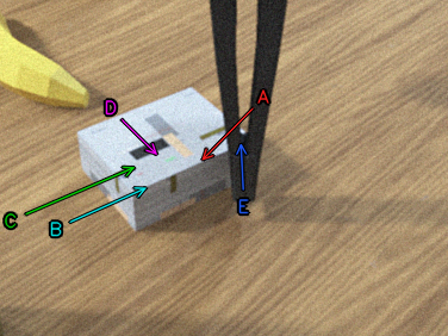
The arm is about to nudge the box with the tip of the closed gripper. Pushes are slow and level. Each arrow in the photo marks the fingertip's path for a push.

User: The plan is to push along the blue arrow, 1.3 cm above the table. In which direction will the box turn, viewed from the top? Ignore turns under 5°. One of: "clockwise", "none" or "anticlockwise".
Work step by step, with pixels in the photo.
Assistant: The push goes from [243, 189] to [241, 144].
In the photo, it goes mostly up.
The center of mass is at [165, 154].
The push's line passes right of the center of mass.
Pushing up, right of the center of mass, turns it counterclockwise.
Answer: anticlockwise
